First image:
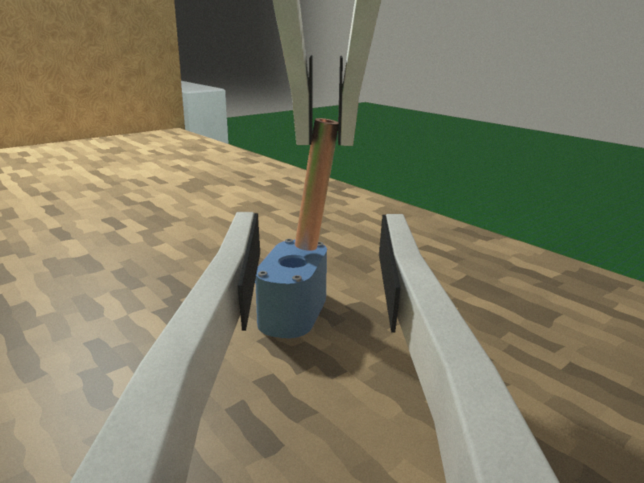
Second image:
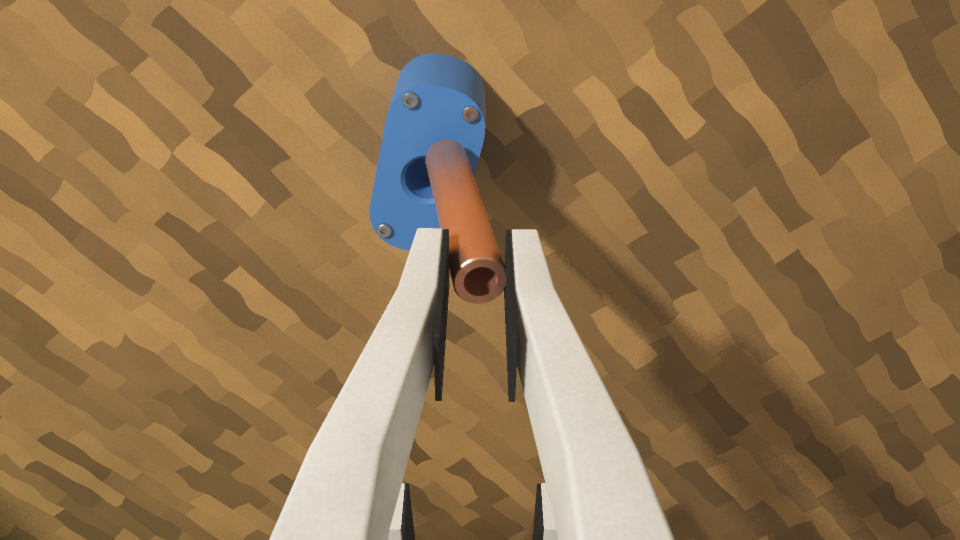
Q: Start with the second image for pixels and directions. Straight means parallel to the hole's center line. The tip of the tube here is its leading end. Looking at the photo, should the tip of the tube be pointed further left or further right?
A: It should be pointed further right.

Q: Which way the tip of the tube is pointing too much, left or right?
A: It points too much to the left.

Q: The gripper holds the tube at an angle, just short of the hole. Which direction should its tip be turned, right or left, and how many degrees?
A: Right, 9 degrees

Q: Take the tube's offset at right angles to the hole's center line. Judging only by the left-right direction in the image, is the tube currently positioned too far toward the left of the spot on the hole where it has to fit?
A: No

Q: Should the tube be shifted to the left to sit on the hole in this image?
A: Yes

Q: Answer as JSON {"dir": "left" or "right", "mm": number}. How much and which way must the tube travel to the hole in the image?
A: {"dir": "left", "mm": 4.6}

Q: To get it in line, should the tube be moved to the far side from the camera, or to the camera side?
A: To the far side from the camera, 9.3 mm.

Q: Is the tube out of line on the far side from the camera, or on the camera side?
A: On the camera side, 9.3 mm.

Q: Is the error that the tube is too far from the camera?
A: No
